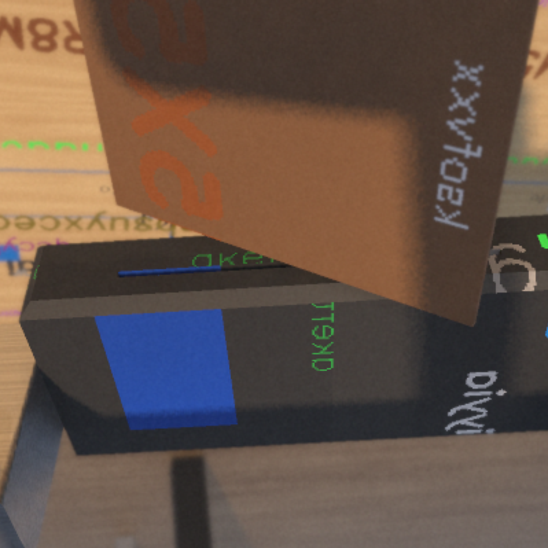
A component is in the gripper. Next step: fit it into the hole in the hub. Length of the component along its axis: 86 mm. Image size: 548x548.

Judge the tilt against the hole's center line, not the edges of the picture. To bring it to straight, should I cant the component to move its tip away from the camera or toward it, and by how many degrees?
Tip away from the camera, 4°
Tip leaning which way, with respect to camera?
Toward the camera.
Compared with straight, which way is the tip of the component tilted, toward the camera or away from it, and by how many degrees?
Toward the camera, 4°
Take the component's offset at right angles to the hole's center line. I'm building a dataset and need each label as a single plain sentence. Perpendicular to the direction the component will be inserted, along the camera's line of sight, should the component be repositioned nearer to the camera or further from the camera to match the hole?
It should be repositioned further from the camera.
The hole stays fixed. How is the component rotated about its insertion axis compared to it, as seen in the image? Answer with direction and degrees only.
clockwise 33 degrees
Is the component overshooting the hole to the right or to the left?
left
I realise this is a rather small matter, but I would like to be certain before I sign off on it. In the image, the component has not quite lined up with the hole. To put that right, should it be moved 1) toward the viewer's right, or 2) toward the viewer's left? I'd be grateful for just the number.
1
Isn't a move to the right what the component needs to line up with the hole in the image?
Yes
